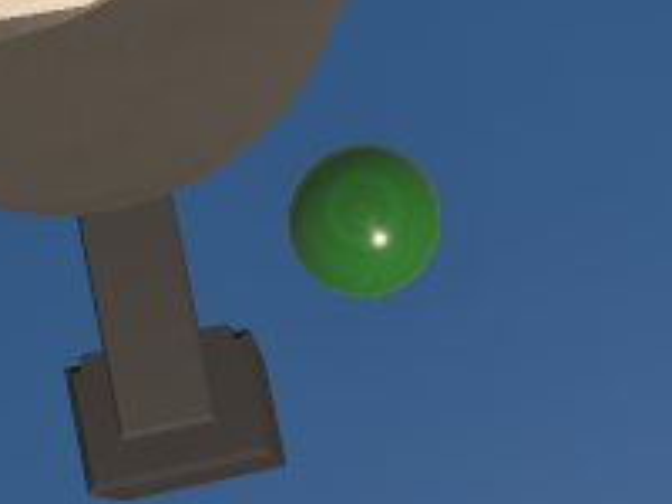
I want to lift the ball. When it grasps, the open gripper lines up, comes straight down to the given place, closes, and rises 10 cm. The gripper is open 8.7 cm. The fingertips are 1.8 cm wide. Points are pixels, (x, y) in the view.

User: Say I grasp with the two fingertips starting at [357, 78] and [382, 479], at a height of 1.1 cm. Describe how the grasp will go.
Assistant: It's held firmly, and lifts cleanly.
